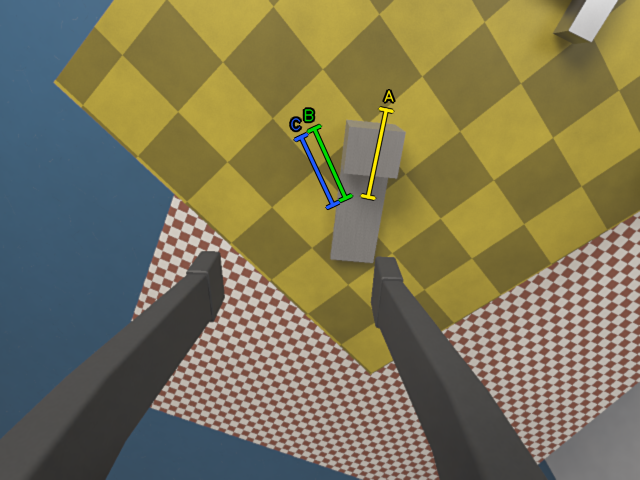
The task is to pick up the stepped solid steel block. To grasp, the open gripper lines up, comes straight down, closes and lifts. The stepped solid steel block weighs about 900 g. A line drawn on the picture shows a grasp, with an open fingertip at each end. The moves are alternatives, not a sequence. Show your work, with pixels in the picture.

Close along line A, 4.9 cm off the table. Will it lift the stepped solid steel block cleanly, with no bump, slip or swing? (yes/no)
Open fingertips: [368, 196] and [386, 110]
Way in: clear.
Between the pads: nothing. They close 0.3 cm short of it.
Answer: no

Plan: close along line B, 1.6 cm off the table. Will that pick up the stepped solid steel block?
Open fingertips: [314, 128] and [345, 198]
Way in: clear.
The fingers overlap it by 3.1 cm from their tips.
They meet a corner or a slope.
That's too steep for friction to hold.
Answer: No.
